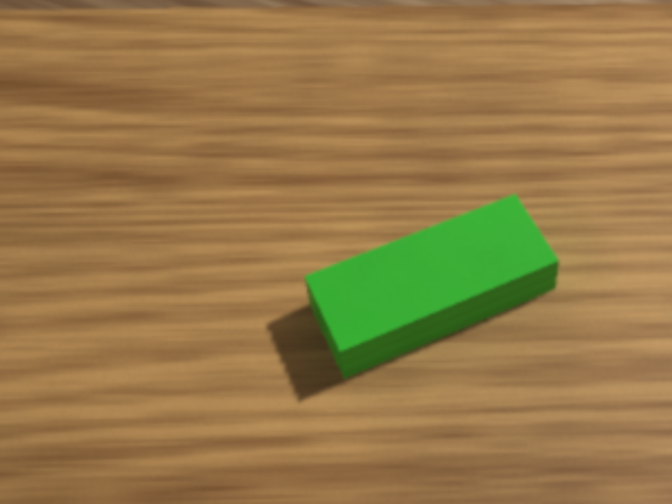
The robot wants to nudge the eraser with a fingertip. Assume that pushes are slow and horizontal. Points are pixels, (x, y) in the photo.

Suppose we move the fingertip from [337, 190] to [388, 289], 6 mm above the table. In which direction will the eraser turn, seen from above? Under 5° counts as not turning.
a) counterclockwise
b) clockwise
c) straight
a
